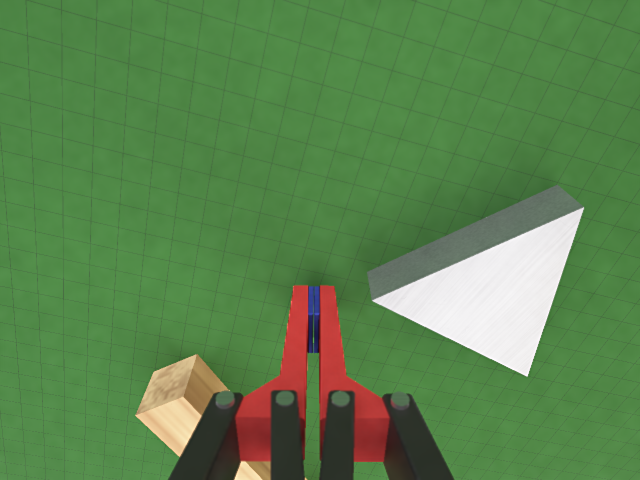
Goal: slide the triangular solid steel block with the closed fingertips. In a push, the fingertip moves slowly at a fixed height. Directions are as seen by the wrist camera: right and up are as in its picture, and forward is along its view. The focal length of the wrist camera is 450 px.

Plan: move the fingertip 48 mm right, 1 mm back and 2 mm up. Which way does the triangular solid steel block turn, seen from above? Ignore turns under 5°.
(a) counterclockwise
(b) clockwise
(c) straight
b
